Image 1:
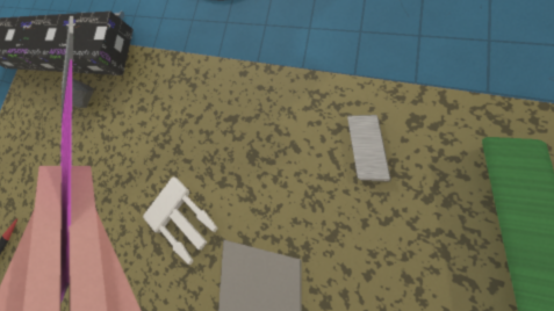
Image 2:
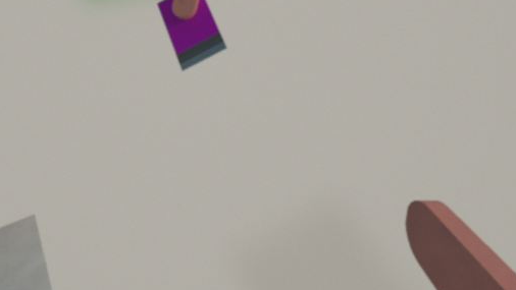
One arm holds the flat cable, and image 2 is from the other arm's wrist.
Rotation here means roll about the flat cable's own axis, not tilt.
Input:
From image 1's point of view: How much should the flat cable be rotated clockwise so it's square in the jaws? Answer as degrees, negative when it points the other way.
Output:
-3

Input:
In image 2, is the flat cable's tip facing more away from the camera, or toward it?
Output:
Toward
